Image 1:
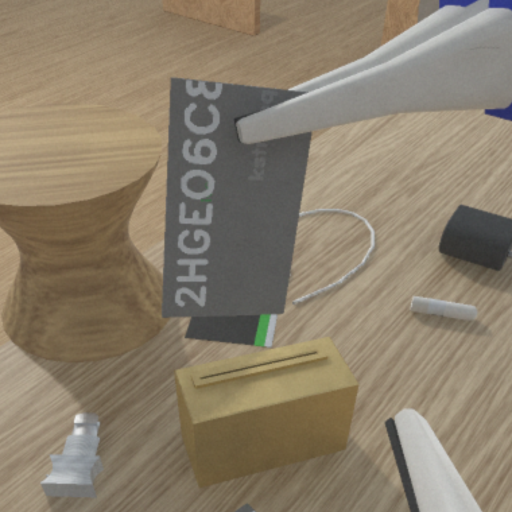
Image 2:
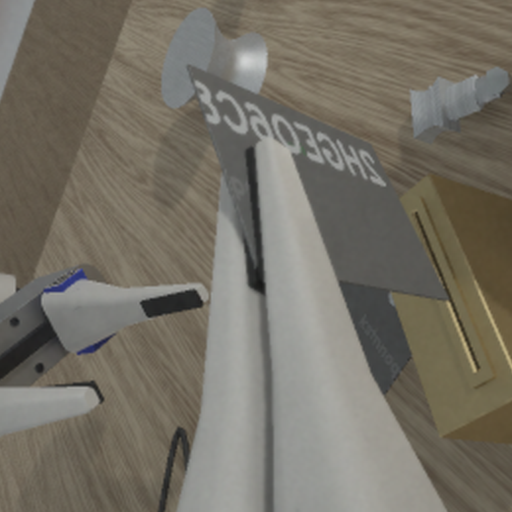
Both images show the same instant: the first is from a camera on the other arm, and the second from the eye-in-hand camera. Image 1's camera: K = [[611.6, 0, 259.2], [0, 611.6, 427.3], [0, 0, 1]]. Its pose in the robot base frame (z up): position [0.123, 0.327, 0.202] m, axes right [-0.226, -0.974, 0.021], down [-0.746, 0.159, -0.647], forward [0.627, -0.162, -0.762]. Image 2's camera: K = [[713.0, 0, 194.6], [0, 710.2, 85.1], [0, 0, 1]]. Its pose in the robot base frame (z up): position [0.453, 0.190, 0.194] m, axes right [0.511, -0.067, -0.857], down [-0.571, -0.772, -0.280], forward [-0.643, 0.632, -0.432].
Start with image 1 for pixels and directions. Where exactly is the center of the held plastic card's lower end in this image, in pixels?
(224, 315)
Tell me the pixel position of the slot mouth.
(260, 363)
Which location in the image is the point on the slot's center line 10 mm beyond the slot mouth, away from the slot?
(261, 347)
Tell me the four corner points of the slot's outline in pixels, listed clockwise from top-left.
(203, 375), (314, 350), (315, 352), (203, 377)
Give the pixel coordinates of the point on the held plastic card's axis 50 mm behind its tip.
(236, 193)
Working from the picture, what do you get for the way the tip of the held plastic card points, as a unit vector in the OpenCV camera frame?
[-0.12, 0.83, 0.55]
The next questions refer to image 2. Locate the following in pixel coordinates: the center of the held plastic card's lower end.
(406, 216)
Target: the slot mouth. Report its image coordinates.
(442, 283)
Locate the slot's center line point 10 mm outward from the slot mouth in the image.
(419, 278)
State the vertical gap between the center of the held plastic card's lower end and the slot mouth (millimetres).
21 mm
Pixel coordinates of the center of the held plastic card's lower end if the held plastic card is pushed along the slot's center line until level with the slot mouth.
(455, 230)
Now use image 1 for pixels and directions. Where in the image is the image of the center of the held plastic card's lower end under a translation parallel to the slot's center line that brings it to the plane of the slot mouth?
(225, 352)
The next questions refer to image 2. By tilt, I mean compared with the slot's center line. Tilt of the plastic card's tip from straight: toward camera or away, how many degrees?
Away, 17.0°
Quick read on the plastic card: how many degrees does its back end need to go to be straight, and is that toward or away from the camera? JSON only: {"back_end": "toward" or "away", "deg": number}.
{"back_end": "away", "deg": 17.0}
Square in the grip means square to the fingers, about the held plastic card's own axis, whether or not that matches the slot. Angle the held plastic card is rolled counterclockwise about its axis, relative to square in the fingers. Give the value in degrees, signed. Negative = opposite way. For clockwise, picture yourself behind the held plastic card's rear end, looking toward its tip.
0.0
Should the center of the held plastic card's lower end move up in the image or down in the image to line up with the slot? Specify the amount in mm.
Down, 17 mm
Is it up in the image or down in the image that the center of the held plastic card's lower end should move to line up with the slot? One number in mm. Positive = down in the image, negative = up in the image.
+17
